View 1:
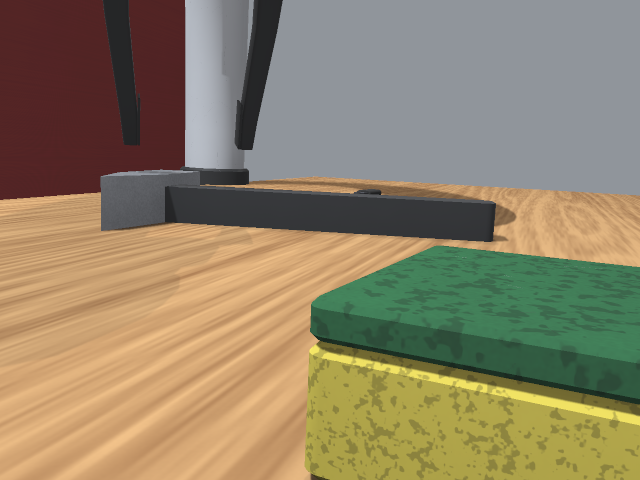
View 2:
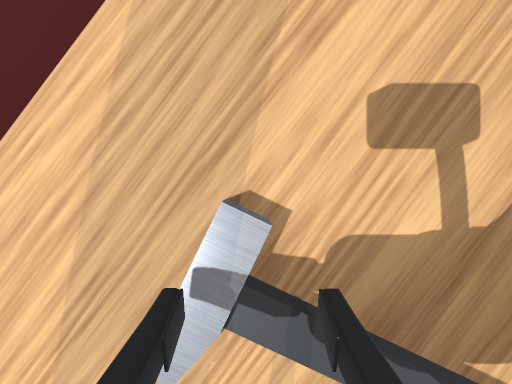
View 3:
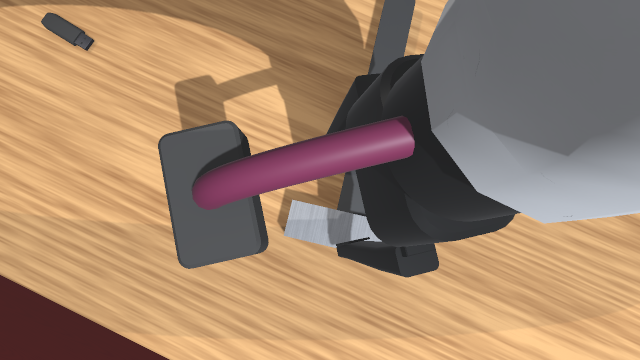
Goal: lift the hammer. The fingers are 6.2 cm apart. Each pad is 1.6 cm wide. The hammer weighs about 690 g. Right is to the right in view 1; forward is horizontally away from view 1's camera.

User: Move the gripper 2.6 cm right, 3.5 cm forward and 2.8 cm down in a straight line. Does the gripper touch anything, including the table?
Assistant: Yes
